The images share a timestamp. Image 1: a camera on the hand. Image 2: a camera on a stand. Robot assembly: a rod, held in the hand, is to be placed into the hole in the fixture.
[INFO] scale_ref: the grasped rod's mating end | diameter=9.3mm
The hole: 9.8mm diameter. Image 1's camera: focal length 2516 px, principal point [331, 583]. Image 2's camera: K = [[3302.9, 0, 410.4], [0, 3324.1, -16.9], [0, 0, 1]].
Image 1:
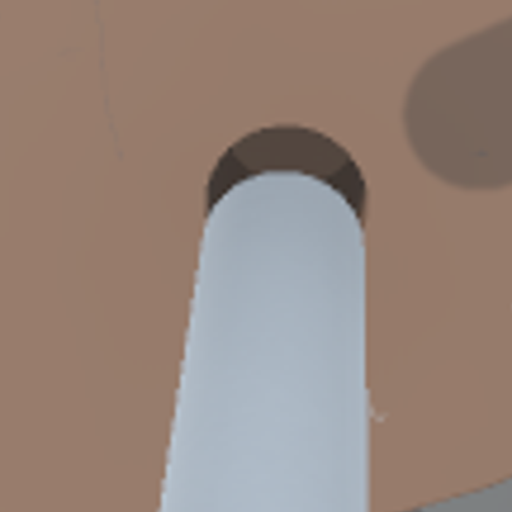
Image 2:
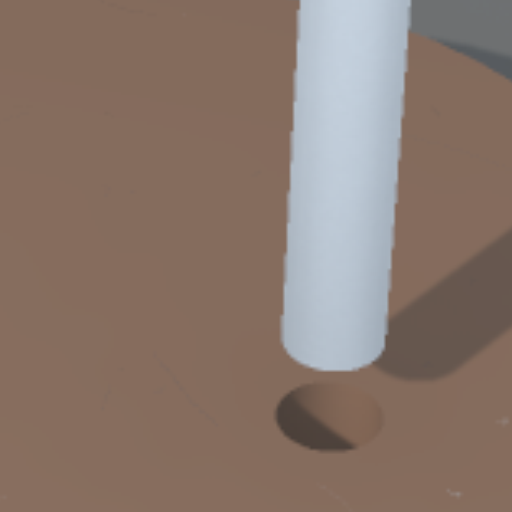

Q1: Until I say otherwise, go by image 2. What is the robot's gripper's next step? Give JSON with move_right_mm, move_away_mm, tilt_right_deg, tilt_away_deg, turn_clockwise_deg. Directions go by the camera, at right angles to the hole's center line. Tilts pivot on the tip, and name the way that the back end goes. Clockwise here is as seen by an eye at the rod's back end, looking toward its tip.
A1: {"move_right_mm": 0.1, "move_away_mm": -0.2, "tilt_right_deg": 0, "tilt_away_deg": 0, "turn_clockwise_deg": 0}
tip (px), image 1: [282, 250]
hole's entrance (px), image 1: [286, 204]
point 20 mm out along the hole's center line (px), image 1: [277, 324]
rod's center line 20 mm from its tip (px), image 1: [273, 382]
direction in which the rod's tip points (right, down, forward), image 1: [0.01, -0.45, 0.89]
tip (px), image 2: [333, 338]
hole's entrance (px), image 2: [329, 416]
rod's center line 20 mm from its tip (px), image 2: [345, 154]
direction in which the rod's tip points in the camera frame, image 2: [-0.06, 0.85, 0.53]
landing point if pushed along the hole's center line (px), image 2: [328, 415]
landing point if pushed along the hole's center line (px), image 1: [286, 201]
